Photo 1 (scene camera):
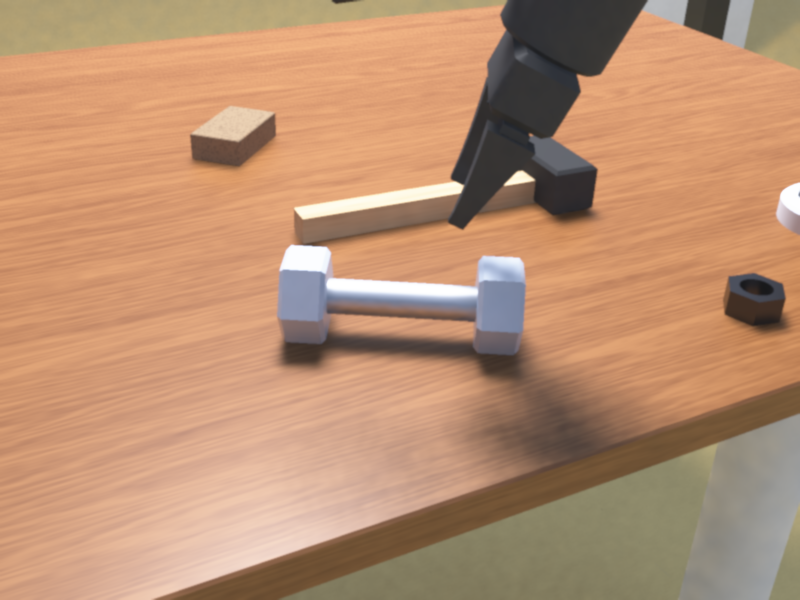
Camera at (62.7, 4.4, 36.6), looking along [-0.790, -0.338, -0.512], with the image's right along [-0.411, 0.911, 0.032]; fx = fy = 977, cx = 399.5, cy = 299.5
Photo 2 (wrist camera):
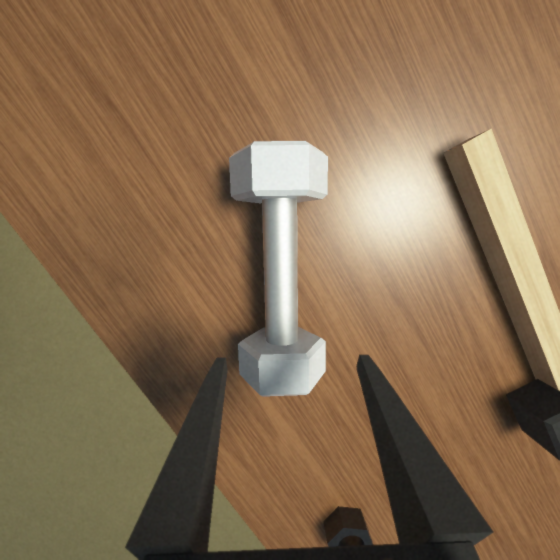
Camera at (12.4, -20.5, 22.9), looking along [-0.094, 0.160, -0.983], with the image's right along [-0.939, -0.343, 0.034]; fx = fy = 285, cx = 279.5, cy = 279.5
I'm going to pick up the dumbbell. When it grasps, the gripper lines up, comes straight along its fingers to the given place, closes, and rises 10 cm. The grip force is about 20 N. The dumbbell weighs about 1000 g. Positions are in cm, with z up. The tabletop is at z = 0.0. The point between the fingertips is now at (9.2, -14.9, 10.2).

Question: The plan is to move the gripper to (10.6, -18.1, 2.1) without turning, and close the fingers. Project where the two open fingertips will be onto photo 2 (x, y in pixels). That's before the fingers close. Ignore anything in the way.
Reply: (239, 267) and (324, 266)

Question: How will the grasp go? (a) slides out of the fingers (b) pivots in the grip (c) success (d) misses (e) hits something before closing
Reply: c

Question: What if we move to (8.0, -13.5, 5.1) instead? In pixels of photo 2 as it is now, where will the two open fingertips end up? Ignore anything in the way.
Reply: (249, 351) and (344, 349)

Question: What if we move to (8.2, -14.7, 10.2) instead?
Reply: (246, 372) and (376, 369)

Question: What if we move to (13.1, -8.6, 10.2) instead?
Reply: (111, 450) and (238, 446)

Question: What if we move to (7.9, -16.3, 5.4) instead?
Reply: (265, 315) and (363, 314)

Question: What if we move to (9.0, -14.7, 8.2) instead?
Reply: (235, 350) and (350, 348)

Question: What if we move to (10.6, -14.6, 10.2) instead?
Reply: (196, 358) and (328, 355)

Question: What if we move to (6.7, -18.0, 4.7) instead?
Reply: (290, 293) and (385, 292)

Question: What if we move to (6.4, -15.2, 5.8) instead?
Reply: (280, 340) and (379, 338)
